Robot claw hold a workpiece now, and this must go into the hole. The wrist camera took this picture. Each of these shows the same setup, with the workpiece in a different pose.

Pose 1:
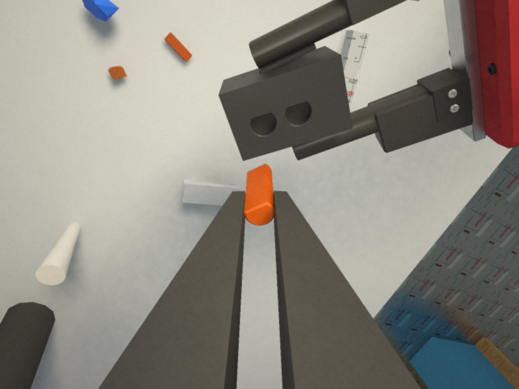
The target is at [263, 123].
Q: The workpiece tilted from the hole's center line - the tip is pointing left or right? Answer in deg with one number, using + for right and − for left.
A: +2
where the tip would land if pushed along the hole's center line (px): [258, 149]

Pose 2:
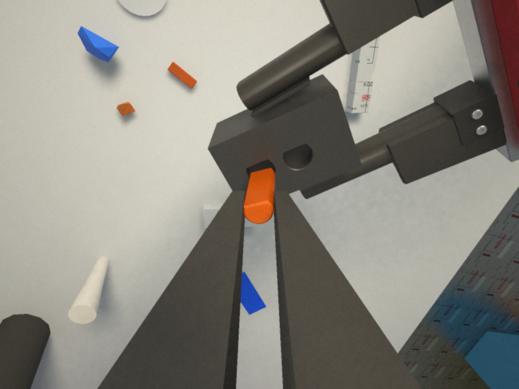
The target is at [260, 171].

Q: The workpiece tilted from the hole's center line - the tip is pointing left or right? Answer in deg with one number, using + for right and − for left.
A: +3
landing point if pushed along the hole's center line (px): [262, 175]

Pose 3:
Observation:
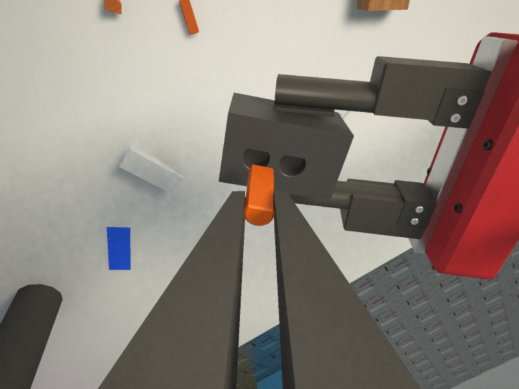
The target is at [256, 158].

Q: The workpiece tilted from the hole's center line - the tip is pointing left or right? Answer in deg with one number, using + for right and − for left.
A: +1
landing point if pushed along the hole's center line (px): [261, 160]

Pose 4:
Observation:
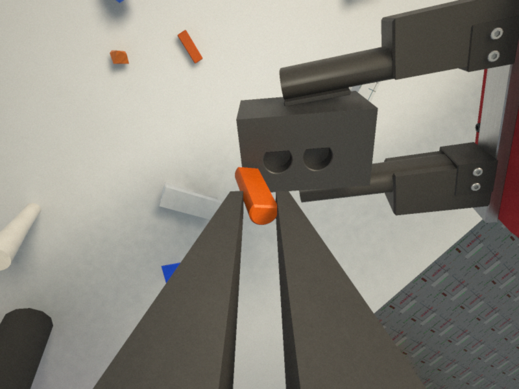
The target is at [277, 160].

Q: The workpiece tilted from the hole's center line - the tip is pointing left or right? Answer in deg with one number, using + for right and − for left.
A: -14
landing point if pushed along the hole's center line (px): [246, 171]

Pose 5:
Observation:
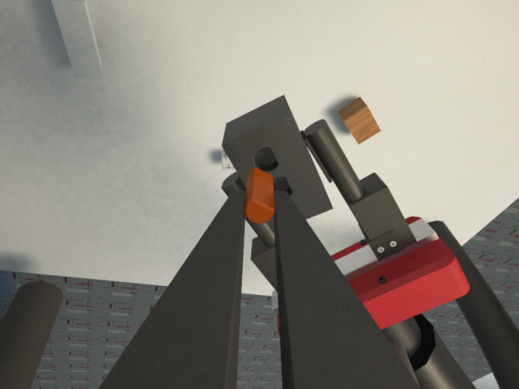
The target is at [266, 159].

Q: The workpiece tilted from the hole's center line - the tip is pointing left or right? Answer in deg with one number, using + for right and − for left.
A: +2
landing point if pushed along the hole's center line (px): [259, 163]

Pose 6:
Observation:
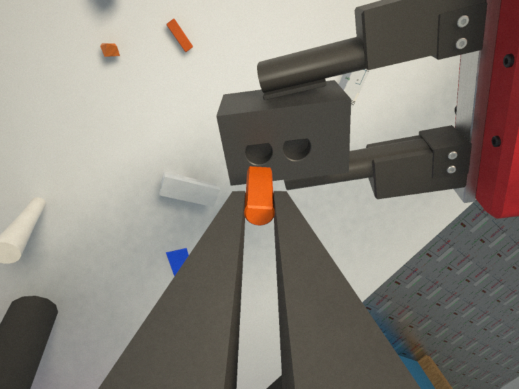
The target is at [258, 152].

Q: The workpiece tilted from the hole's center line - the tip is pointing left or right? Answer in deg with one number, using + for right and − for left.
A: 0
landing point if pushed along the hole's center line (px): [259, 162]

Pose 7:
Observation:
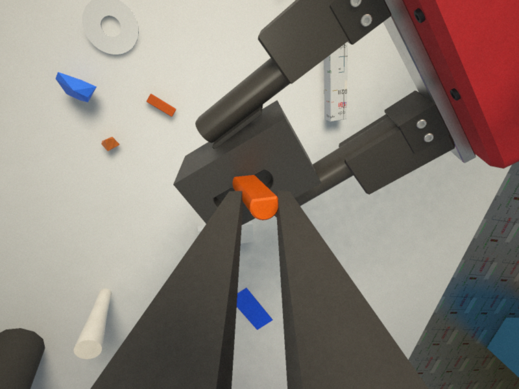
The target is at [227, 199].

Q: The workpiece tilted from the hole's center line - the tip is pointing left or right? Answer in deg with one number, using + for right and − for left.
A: -13
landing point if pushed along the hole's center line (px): [244, 180]

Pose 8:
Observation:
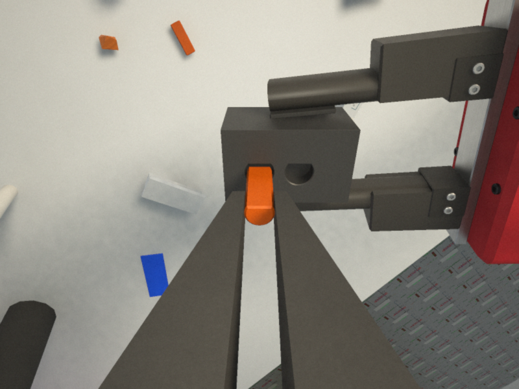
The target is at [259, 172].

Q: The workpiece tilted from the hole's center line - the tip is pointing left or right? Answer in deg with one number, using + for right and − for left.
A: 0
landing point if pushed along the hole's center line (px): [259, 172]
